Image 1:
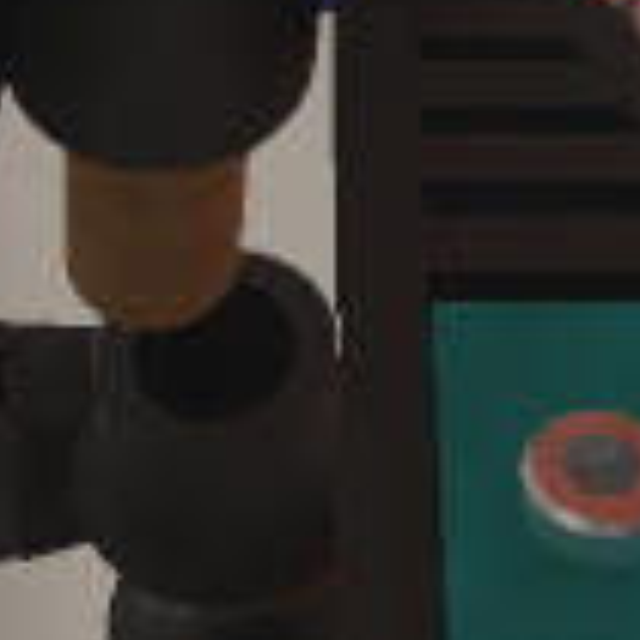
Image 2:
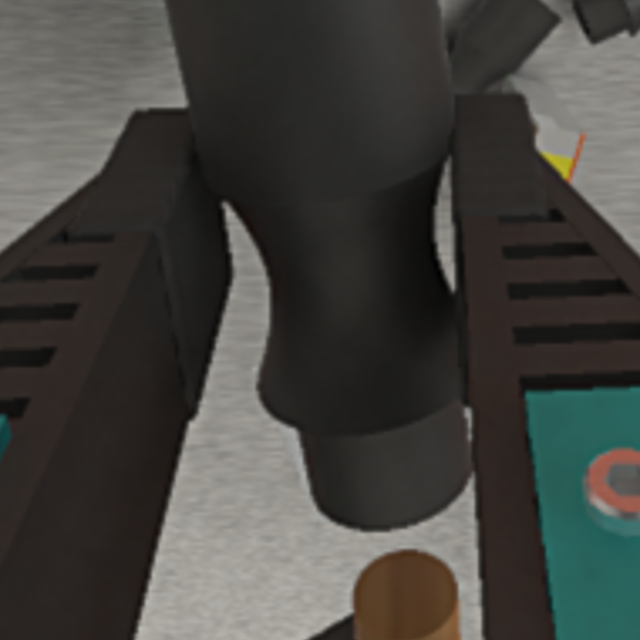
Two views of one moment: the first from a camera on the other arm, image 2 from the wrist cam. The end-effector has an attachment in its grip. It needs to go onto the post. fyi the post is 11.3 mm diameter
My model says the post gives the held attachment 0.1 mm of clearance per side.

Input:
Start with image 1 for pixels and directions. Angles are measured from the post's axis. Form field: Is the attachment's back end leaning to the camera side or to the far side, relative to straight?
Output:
The back end leans 3.2° to the camera side.
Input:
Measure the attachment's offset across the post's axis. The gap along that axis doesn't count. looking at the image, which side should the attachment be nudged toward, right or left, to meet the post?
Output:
left
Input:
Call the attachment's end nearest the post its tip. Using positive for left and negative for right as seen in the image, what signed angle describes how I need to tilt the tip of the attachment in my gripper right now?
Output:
-7.5°
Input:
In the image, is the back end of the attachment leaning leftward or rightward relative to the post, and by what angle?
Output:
Rightward, 7.5°
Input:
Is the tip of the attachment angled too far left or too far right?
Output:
Too far left
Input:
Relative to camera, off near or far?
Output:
Far
